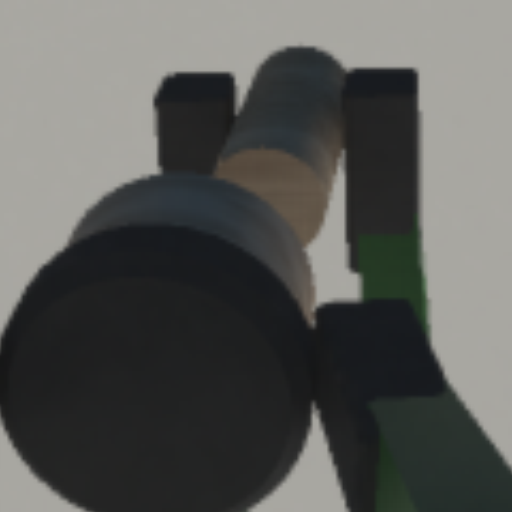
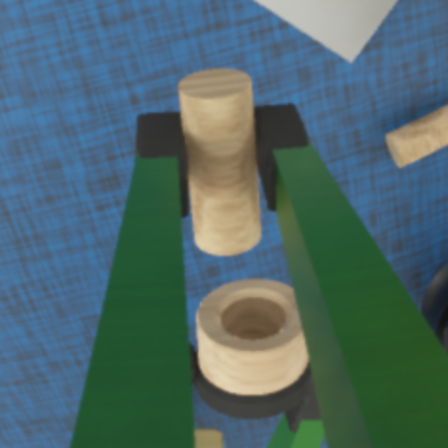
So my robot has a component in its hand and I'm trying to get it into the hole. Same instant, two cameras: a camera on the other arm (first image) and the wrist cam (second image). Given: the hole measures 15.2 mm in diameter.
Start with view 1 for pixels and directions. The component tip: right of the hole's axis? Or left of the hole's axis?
right

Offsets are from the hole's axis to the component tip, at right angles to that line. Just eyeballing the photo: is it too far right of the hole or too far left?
It's too far right.

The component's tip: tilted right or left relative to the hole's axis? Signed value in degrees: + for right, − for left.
-1.9

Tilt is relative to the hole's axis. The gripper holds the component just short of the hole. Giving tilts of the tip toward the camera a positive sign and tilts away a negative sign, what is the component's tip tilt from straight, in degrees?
-1.7°

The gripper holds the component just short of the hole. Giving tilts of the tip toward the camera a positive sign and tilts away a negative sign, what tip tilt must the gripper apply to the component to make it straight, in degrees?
+1.7°
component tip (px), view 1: (265, 204)
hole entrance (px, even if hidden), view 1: (186, 290)
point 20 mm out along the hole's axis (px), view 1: (212, 213)
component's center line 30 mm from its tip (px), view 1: (296, 112)
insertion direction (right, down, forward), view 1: [-0.25, 0.28, -0.93]
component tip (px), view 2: (228, 235)
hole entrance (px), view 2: (253, 313)
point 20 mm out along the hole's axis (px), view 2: (253, 247)
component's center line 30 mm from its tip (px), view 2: (217, 112)
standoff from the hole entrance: 24.5 mm
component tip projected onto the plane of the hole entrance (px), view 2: (230, 317)
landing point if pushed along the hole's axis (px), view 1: (241, 298)

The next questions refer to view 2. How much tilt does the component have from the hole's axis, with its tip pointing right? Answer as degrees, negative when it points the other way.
2.4

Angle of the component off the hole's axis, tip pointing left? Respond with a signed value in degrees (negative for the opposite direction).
-2.4
